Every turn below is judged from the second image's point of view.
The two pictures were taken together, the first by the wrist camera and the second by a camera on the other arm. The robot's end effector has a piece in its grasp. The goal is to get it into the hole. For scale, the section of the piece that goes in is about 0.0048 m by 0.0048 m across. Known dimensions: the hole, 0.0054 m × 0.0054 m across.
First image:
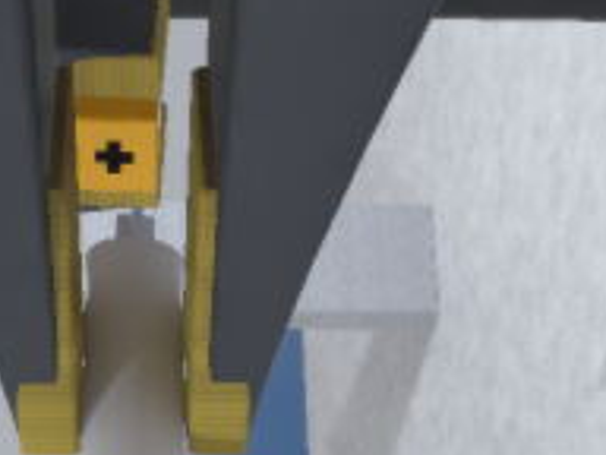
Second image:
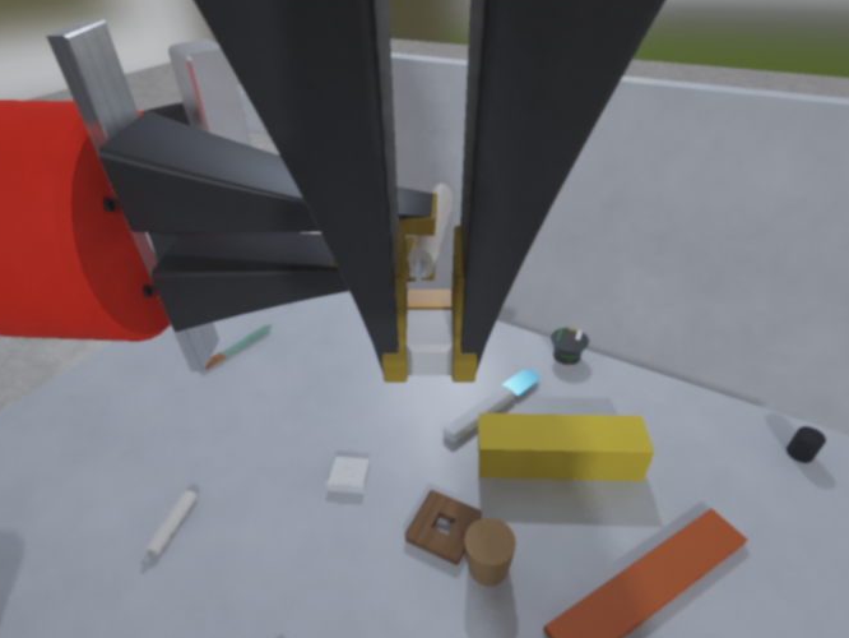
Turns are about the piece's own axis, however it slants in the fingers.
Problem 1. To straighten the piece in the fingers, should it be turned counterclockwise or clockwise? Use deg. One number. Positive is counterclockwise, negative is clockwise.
-8
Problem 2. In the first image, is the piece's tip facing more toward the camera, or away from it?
away
